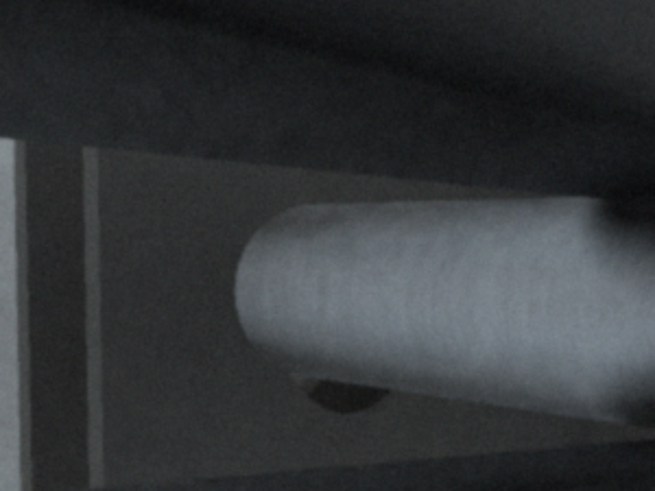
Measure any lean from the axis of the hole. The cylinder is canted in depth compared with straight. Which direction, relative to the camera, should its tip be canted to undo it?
Away from the camera
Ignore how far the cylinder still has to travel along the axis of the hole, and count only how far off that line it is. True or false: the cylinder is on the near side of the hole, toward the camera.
True
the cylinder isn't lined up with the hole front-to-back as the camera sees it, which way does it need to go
back, away from the camera
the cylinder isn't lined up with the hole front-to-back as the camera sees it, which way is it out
forward, toward the camera
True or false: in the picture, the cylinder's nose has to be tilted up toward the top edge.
False
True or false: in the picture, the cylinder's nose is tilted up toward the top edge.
True
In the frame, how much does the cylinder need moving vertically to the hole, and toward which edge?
3.2 mm, toward the bottom edge
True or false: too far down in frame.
False
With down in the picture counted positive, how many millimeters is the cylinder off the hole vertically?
-3.2 mm
